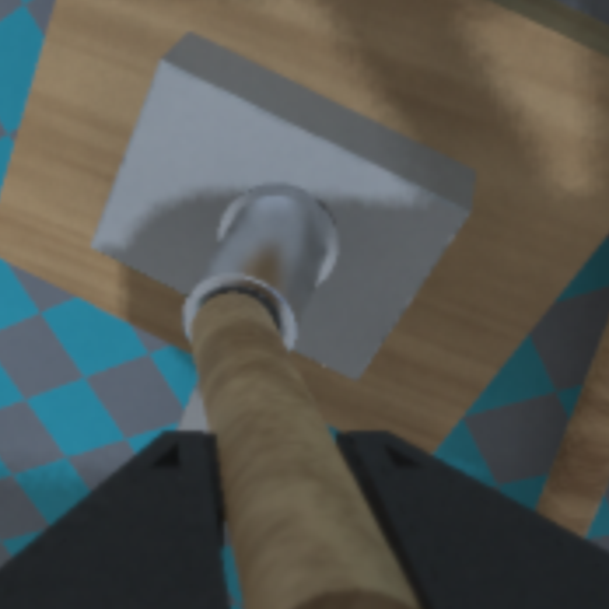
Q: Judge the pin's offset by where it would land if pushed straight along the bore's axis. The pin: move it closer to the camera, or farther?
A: Farther

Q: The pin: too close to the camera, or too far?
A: Too close

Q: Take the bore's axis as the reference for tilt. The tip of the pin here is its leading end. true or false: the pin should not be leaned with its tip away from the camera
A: true

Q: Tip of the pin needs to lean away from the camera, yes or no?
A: No

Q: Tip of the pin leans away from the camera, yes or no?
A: Yes

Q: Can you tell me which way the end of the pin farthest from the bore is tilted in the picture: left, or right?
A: Right
